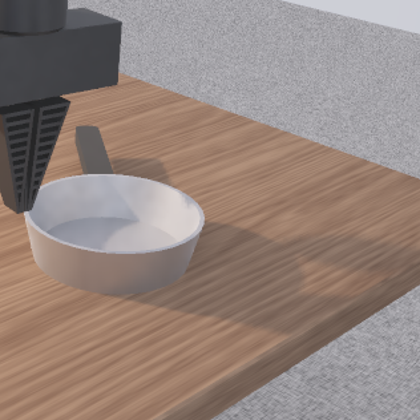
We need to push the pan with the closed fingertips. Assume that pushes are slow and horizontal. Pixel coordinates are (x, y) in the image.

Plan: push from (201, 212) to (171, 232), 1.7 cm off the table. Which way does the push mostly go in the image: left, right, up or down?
left

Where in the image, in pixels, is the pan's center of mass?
(109, 233)

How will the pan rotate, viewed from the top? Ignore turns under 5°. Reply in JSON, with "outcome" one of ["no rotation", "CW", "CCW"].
{"outcome": "CW"}
